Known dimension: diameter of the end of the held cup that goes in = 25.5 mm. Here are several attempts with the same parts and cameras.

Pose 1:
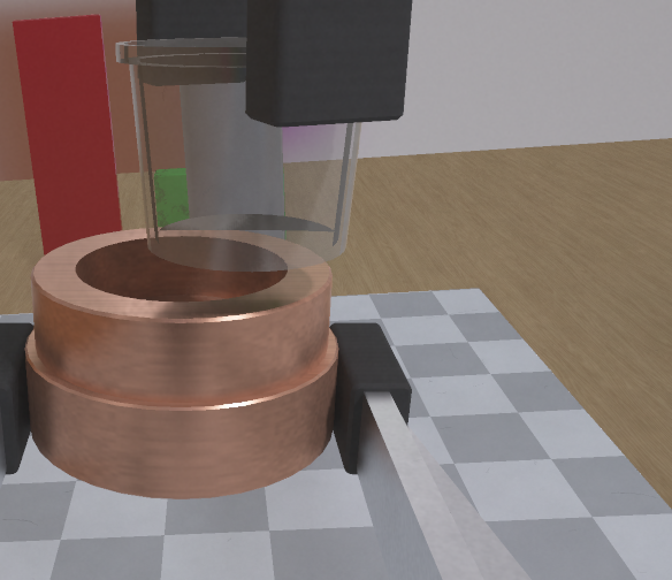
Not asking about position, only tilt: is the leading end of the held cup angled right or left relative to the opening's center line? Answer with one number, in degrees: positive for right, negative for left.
1
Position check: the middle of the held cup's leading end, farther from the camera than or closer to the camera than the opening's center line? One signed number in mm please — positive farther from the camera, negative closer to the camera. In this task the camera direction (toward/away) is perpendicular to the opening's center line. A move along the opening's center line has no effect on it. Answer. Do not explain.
-9.4
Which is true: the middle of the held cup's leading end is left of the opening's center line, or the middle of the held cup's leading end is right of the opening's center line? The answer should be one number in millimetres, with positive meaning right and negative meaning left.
8.7
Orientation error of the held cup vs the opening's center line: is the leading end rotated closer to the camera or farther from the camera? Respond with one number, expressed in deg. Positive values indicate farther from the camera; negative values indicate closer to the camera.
-1
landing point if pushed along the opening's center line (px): (244, 287)

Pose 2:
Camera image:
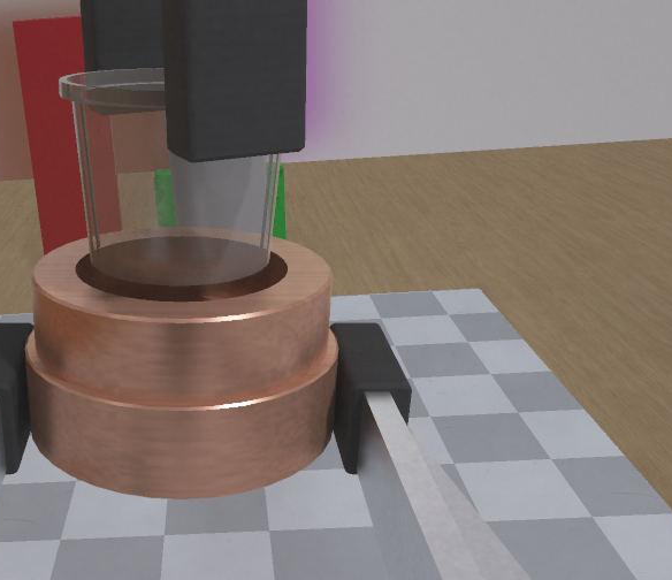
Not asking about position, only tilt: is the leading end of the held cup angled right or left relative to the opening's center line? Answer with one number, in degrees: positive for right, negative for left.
0
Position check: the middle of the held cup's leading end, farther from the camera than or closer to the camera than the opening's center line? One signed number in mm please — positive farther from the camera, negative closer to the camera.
0.8
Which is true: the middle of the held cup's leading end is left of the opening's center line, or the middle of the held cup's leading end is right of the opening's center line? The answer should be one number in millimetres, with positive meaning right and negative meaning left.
-0.2
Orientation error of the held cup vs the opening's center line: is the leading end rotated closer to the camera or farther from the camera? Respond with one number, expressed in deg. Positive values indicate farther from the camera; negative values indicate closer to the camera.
0
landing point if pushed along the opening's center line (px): (180, 263)

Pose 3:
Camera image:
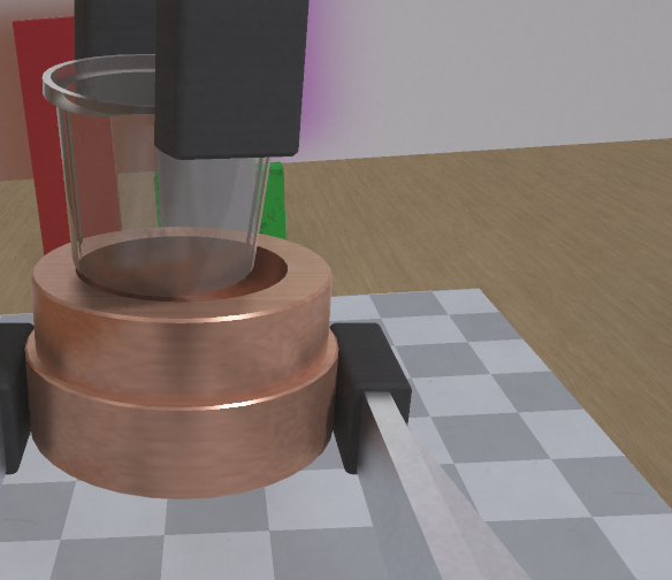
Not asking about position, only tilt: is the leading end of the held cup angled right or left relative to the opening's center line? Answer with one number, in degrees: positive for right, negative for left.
-2
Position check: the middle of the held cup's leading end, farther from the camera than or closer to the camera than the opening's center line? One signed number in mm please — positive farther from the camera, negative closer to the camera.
-1.0
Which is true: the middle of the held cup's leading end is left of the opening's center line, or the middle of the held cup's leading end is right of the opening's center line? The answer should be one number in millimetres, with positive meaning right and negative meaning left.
-2.5
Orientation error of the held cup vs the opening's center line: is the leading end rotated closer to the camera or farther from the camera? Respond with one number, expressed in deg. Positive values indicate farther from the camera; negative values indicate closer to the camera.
7
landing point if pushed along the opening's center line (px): (163, 267)

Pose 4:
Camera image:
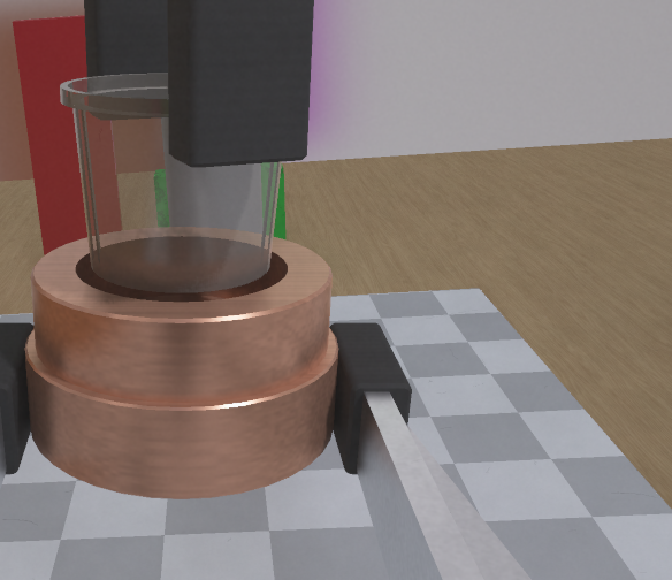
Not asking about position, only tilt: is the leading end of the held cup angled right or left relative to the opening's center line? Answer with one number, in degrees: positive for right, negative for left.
0
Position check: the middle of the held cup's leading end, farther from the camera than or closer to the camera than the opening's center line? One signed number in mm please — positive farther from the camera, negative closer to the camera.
0.5
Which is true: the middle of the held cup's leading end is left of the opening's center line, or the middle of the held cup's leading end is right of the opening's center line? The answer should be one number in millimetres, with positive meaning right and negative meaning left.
-0.2
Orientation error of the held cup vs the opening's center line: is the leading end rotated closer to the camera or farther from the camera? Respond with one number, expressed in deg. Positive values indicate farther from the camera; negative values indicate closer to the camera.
0
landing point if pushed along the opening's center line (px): (180, 264)

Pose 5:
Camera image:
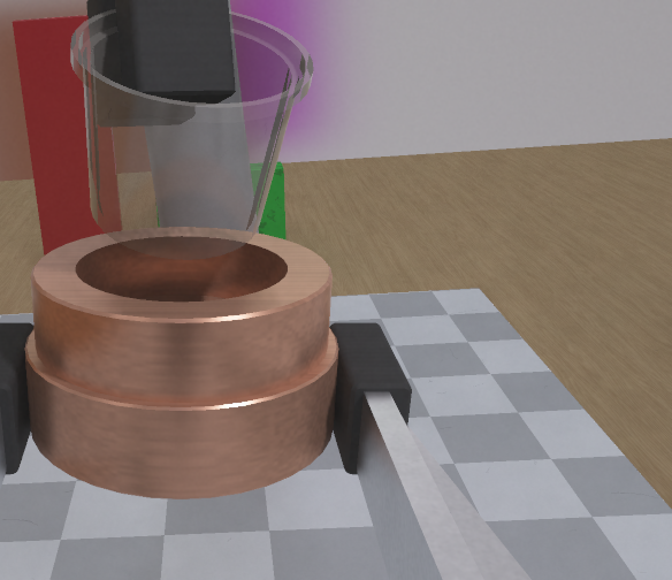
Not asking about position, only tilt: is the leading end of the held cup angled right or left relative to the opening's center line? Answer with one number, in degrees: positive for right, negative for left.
-5
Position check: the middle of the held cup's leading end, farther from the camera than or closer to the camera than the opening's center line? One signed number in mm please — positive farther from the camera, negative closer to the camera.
8.6
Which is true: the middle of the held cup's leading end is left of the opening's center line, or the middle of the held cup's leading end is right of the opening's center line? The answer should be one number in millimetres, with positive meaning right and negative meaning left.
-0.8
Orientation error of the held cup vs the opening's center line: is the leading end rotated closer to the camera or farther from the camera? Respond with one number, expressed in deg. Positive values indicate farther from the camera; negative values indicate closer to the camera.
20
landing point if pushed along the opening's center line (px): (176, 247)

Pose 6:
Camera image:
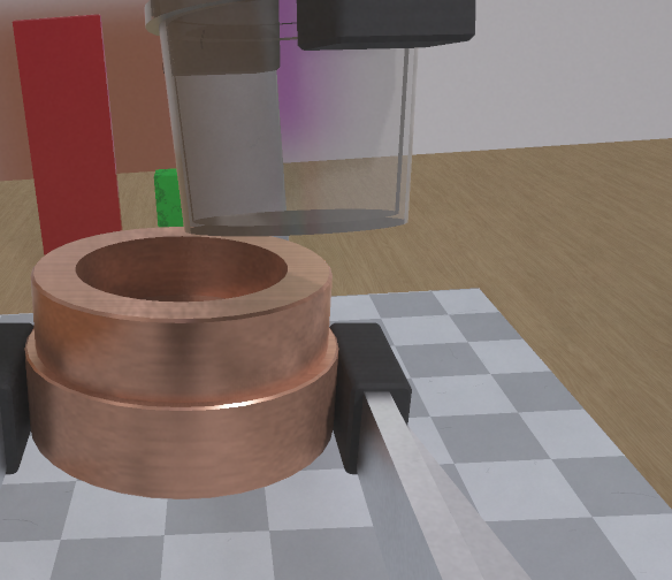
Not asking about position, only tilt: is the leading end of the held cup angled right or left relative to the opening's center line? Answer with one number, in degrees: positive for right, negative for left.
4
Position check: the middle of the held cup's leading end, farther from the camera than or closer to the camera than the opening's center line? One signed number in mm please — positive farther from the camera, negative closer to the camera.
-19.1
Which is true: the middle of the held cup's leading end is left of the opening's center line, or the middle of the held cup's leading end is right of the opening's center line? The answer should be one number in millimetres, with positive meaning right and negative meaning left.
14.3
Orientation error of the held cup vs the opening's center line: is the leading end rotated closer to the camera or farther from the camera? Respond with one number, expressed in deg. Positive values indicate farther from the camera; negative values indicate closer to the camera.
-11
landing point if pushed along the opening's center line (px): (290, 315)

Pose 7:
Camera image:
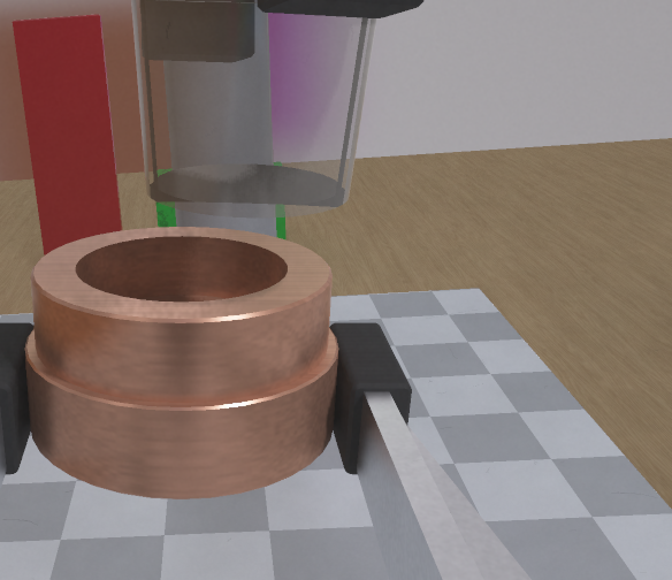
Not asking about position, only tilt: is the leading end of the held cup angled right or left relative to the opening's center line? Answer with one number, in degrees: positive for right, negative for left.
-1
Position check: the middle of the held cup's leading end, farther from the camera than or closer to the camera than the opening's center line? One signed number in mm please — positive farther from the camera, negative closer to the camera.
-9.4
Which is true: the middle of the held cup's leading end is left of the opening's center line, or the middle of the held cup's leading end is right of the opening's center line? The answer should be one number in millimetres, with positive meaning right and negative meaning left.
8.6
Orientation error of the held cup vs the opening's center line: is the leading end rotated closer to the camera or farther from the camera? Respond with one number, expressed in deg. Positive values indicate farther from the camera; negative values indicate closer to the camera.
1
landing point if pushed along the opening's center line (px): (244, 287)

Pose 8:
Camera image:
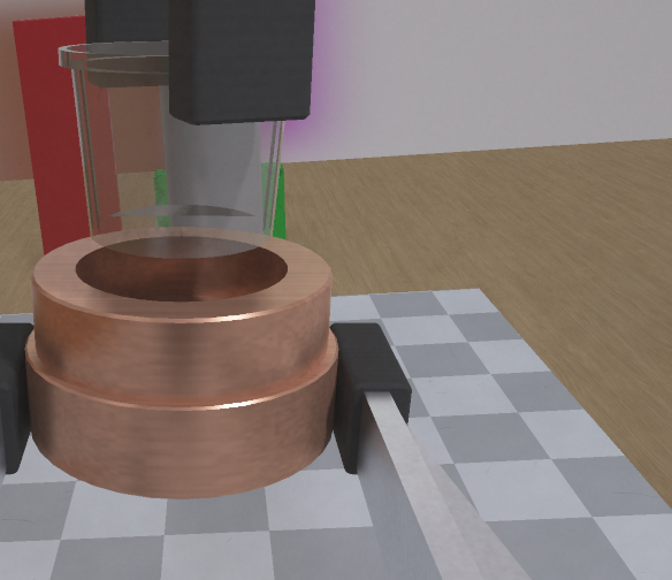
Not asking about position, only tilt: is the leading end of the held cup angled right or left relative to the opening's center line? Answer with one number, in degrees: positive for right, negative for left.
0
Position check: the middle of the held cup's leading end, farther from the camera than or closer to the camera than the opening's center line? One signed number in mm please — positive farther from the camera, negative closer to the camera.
0.0
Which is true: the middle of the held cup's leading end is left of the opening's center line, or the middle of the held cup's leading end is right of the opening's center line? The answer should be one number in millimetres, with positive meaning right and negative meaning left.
0.0
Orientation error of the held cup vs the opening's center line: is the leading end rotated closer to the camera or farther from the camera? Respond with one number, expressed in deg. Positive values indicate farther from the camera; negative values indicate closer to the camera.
0
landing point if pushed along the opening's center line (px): (181, 265)
